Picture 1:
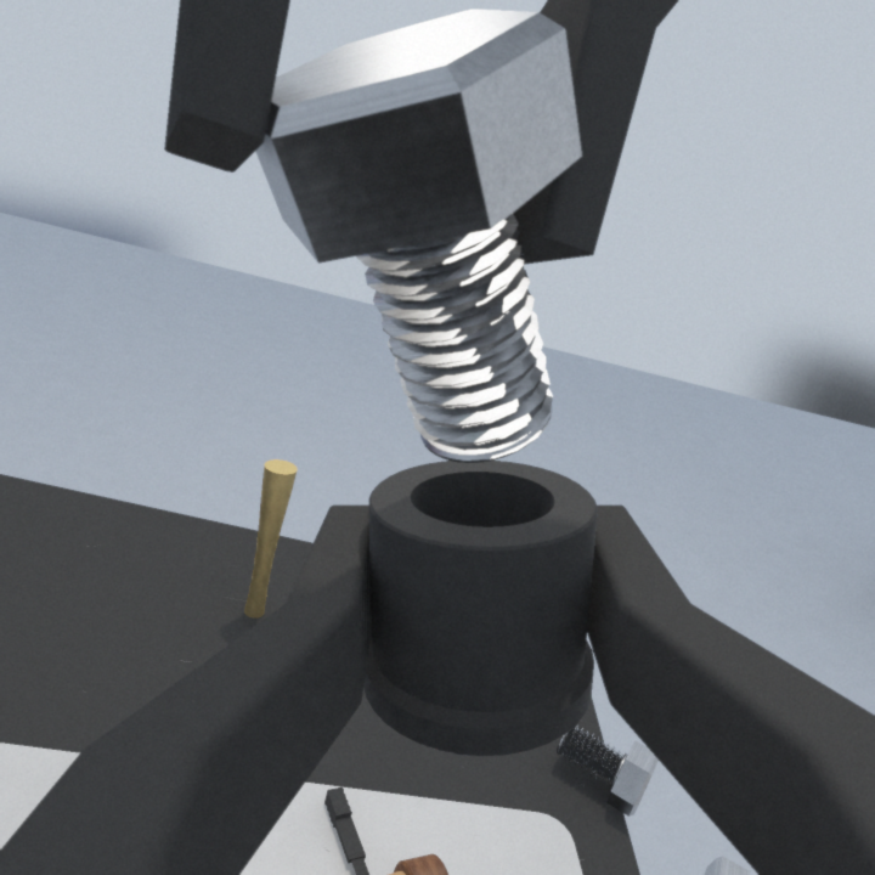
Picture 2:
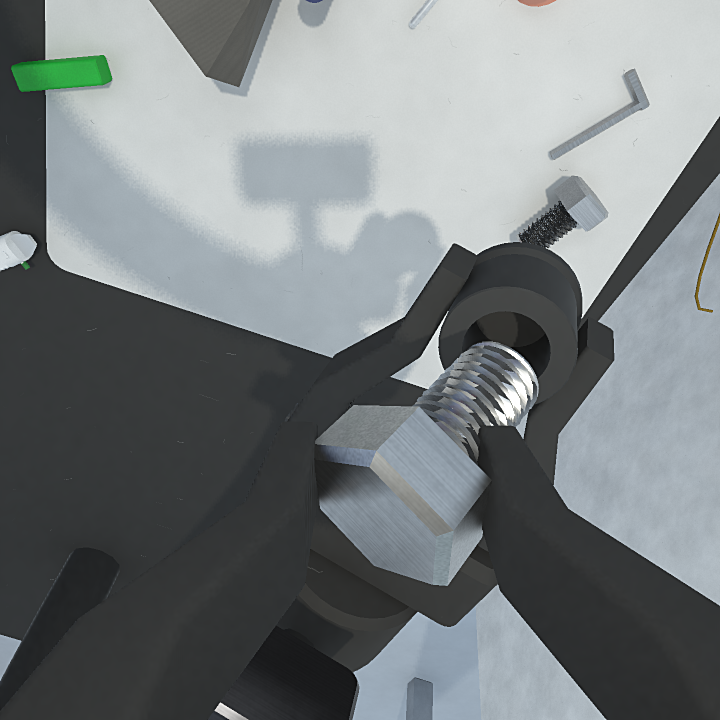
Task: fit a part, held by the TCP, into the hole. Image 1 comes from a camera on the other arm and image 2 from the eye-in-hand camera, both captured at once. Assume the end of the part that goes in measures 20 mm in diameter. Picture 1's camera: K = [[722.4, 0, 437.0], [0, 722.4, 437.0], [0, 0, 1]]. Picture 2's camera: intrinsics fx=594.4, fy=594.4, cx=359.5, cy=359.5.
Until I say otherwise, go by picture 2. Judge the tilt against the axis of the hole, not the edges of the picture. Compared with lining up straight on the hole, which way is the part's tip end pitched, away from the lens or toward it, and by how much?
Toward the lens, 13°
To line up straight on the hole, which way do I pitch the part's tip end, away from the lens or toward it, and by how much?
Away from the lens, 13°
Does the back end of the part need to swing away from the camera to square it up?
No
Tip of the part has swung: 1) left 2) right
2
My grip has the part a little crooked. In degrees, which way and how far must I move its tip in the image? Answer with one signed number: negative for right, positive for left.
21°
